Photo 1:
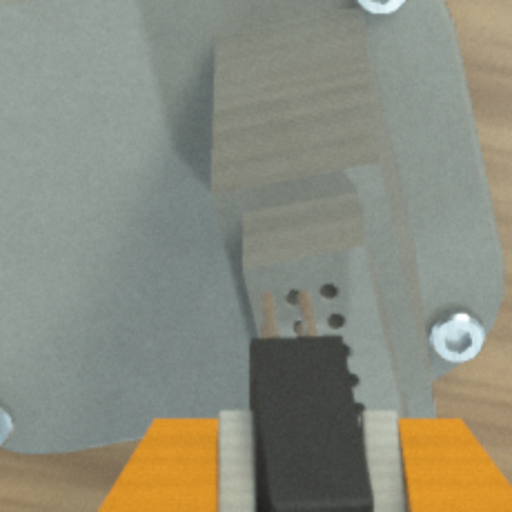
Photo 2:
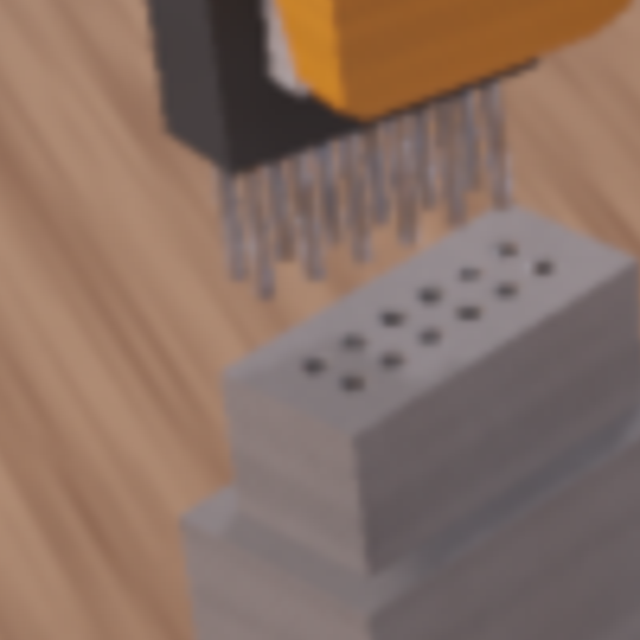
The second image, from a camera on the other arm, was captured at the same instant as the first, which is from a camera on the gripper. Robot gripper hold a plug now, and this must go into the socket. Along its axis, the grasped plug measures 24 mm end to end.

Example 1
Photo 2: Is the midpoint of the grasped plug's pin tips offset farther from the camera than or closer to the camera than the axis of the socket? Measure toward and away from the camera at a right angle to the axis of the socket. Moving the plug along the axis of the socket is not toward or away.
Closer
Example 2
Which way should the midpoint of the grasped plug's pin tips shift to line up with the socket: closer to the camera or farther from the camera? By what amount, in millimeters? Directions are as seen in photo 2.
5.2 mm farther
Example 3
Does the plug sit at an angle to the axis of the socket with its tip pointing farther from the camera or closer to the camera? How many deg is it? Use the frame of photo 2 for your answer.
5 degrees closer
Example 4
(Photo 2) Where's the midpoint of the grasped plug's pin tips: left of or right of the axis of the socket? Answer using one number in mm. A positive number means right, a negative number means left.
-2.4
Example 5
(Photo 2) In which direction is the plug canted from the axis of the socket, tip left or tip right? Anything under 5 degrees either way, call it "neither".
neither
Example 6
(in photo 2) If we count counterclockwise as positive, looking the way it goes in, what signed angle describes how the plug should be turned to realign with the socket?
12°
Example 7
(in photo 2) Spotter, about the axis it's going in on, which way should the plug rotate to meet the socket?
Counterclockwise
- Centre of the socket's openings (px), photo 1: (329,370)
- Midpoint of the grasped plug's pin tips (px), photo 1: (284,375)
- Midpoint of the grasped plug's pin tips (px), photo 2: (371,241)
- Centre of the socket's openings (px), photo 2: (431,314)
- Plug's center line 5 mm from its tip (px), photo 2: (359,143)
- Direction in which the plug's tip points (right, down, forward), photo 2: [0.09, 0.90, 0.43]
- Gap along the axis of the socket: 7.6 mm
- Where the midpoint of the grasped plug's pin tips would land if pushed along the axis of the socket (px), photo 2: (387,379)
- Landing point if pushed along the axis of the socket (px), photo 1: (283,315)
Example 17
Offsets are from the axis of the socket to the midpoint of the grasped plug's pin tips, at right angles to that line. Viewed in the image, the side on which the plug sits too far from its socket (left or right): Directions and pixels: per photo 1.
Left
